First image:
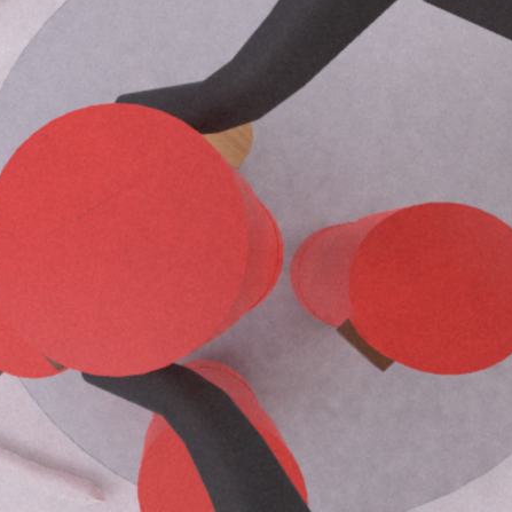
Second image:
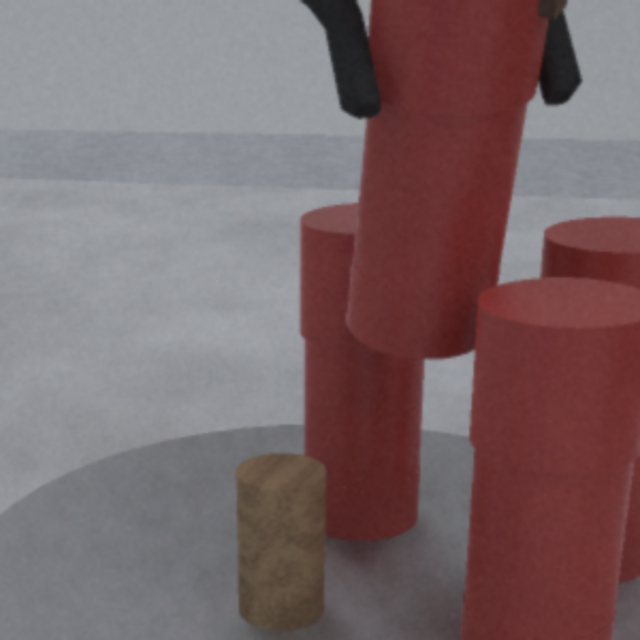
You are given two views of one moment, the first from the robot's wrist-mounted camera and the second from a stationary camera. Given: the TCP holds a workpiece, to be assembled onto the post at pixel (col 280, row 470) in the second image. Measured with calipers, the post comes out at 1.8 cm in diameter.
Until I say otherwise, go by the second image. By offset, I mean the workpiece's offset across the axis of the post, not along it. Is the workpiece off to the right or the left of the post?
It's off to the right.
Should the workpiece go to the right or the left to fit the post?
It should go to the left.
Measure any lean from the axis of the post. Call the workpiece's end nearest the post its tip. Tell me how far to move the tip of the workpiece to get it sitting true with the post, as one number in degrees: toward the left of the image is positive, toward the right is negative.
-4°
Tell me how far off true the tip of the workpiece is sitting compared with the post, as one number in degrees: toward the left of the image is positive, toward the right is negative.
4°
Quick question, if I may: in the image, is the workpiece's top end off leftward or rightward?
It is off 4° rightward.
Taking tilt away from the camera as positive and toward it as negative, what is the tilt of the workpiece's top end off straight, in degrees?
-10°
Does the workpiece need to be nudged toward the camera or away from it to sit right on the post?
Toward it
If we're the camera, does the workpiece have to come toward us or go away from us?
toward us
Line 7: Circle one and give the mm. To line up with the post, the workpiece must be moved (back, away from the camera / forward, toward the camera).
Forward, toward the camera, 9 mm
